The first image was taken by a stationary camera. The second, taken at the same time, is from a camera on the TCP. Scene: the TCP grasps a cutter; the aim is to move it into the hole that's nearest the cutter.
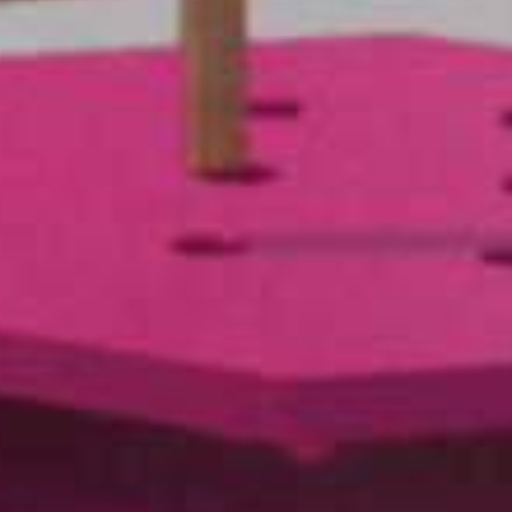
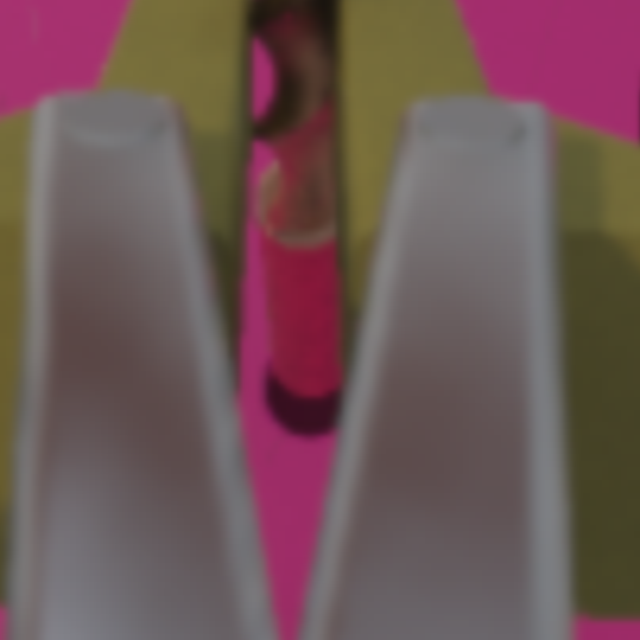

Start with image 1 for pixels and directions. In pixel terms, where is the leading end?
(212, 170)
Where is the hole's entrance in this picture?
(210, 244)
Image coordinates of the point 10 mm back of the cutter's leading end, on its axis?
(212, 70)
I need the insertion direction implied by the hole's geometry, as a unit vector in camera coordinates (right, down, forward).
[0.01, 0.92, 0.38]
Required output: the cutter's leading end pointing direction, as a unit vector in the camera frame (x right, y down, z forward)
[0.03, 0.95, 0.31]
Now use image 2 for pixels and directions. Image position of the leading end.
(311, 357)
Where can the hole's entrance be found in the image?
(309, 388)
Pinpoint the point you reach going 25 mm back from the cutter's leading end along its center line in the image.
(306, 259)
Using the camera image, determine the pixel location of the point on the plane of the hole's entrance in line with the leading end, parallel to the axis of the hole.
(310, 375)
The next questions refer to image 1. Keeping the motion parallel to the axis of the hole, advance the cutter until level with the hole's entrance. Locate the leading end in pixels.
(210, 241)
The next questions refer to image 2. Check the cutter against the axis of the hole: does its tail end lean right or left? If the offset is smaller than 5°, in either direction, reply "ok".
ok
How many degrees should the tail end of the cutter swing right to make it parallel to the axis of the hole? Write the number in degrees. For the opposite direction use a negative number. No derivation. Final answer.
1
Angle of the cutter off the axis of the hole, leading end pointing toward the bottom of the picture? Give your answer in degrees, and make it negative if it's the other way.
4
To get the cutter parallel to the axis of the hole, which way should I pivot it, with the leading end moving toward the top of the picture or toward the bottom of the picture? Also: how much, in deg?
up, 4°
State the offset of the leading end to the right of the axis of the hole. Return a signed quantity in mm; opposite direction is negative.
0.1
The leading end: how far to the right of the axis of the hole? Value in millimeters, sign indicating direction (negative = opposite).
0.1
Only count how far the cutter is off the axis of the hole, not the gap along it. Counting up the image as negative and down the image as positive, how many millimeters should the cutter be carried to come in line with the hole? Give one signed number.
+1.1 mm
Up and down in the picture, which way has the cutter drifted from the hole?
Up
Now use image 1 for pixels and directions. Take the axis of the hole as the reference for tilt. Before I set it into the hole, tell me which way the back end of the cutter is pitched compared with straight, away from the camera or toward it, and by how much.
Away from the camera by 4°
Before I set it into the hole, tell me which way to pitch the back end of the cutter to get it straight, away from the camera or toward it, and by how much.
Toward the camera by 4°
